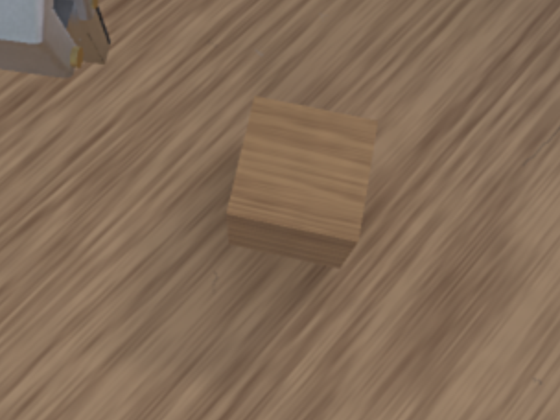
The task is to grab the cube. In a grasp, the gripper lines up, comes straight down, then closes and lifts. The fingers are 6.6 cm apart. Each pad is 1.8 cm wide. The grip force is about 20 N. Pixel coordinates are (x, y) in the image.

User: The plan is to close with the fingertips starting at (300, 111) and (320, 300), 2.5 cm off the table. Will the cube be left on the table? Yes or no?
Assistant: No
